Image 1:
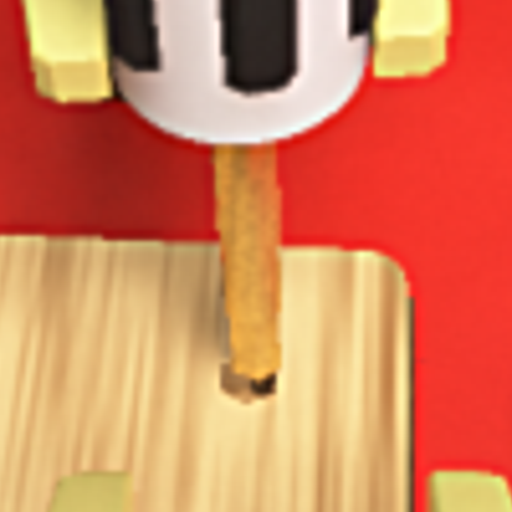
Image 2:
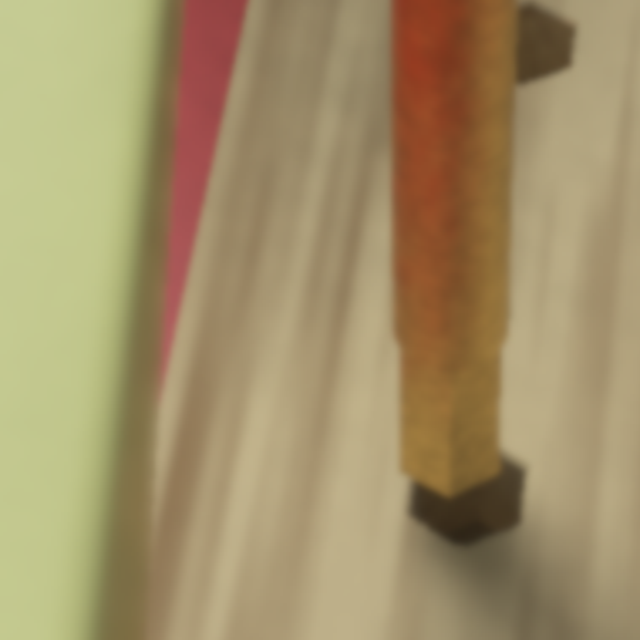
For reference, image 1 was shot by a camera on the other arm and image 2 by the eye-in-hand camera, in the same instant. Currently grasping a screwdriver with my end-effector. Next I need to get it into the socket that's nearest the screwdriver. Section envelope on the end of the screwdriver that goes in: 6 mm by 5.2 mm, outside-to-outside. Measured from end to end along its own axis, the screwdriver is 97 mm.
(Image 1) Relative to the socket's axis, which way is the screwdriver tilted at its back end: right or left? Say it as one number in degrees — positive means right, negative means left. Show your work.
Tip at (256, 360)
50 mm back along its center line: (237, 21)
If it were straight, that would be at (261, 13)
The difference has a component of 23.8 px left
At about 11.51 px/mm, that's 23.8 / 11.51 = 2.1 mm
Its back end leans asin(2.1 / 50) = 2° that way, so its tip points right
=> -2

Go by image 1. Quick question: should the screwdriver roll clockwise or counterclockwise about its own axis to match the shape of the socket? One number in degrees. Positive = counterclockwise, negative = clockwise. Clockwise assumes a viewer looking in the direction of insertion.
-7

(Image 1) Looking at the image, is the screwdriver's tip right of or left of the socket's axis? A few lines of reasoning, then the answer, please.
Tip at (256, 360), socket at (248, 377)
Gap along the axis ≈ 3.0 mm
Pushed straight in, it lands at (256, 377)
Its miss has a component of 8.0 px right
Scale that way ≈ 9.11 px/mm
Offset = 8.0 / 9.11 = 0.9 mm
=> right

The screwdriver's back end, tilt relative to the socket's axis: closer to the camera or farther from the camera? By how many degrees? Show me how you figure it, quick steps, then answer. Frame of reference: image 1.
If it were straight, the screwdriver would be seen about 37° from end-on
It's seen about 36° from end-on
Its back end leans 37 - 36 = 1° closer to the camera, so its tip points farther from the camera
=> closer, 1°

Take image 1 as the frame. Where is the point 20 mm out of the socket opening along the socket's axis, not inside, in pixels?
(249, 259)

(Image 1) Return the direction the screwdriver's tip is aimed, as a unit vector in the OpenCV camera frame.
[0.03, 0.59, 0.81]

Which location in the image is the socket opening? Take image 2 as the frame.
(467, 490)

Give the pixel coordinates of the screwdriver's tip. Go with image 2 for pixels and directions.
(449, 453)

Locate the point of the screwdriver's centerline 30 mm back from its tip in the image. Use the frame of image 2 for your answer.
(453, 41)

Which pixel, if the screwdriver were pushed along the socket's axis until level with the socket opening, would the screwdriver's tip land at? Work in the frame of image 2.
(451, 490)
